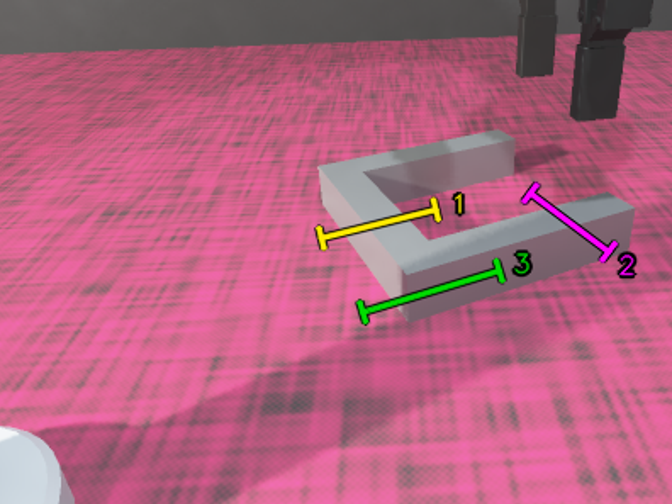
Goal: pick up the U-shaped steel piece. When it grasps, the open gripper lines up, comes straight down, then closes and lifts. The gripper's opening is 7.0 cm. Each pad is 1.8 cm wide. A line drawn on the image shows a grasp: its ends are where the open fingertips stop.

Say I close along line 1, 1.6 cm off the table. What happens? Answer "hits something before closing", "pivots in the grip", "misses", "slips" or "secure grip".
slips
